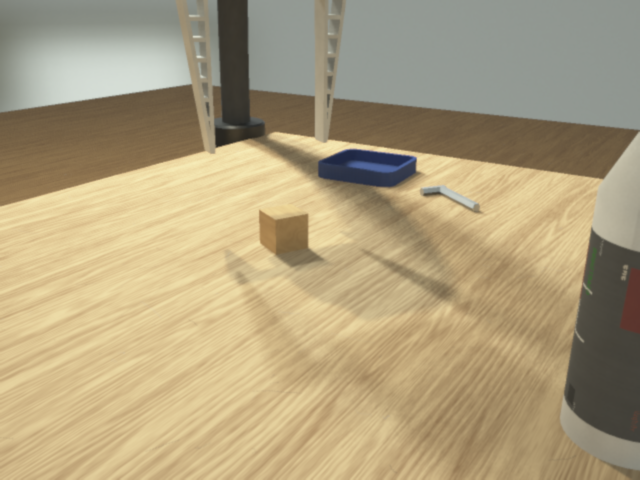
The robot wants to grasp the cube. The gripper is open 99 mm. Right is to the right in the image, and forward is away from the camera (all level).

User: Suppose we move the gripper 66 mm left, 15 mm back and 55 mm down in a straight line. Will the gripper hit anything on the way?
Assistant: No.
